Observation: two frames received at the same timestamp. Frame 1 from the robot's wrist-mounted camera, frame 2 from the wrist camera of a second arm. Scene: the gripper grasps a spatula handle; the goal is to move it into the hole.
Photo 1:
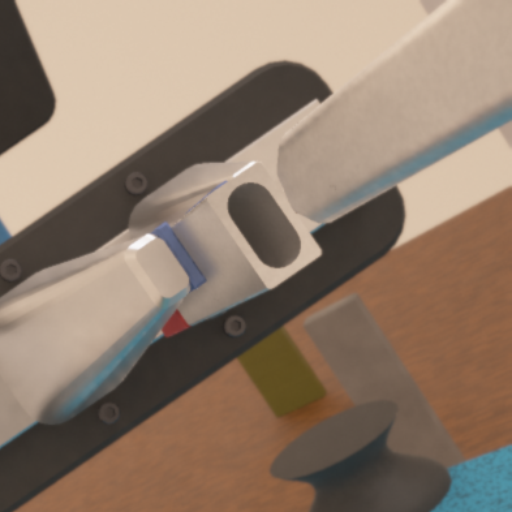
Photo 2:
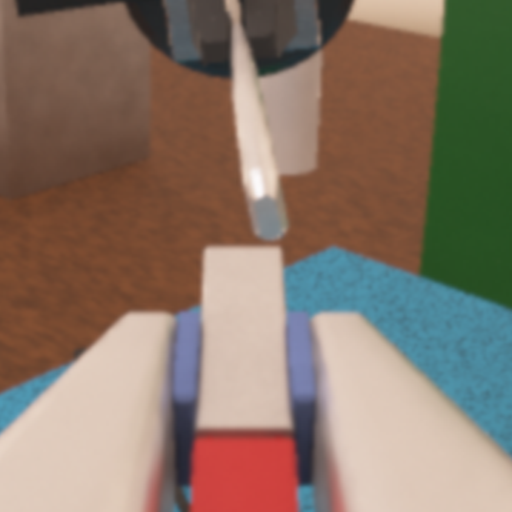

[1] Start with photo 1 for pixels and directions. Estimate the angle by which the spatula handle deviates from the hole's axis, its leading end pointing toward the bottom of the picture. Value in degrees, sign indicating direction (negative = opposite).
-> +1
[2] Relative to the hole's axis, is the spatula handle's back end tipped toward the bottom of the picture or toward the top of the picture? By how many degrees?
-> 1 degree up
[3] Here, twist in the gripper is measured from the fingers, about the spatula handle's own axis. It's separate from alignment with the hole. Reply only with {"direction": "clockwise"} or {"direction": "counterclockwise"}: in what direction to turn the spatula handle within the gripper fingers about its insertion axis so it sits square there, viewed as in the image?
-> {"direction": "counterclockwise"}
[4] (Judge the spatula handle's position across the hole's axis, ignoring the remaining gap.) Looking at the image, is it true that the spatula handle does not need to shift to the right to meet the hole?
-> No
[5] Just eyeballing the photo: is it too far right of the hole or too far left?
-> It's too far left.
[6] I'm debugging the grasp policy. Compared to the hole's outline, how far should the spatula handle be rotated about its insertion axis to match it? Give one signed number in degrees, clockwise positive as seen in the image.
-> -11°
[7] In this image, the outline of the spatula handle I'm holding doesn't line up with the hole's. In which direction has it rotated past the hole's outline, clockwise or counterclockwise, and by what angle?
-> Clockwise, 11°.
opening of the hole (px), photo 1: (264, 225)
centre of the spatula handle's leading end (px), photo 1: (295, 186)
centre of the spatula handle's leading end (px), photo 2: (267, 216)
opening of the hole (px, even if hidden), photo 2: (243, 303)
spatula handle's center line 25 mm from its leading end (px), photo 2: (257, 148)
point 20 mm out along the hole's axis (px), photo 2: (242, 230)
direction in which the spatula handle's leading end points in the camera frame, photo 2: [0.05, 0.54, -0.84]
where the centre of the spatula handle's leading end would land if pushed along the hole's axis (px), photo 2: (271, 289)
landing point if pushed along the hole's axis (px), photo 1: (235, 227)
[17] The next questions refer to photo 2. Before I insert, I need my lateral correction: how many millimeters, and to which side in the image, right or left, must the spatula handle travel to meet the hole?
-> 4 mm, left
